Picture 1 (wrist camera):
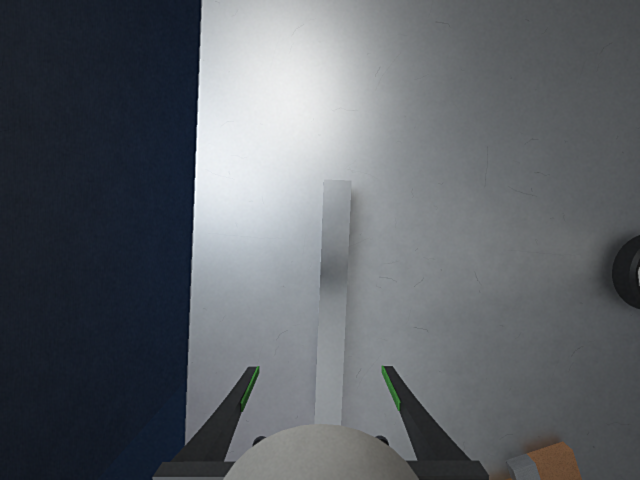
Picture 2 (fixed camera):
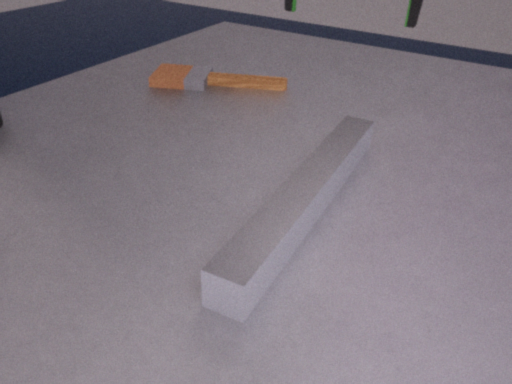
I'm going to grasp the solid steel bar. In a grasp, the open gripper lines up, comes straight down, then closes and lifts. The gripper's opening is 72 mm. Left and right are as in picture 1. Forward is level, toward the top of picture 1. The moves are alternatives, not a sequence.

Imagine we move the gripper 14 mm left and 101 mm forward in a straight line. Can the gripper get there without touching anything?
Yes

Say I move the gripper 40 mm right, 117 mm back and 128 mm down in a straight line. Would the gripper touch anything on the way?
Yes.
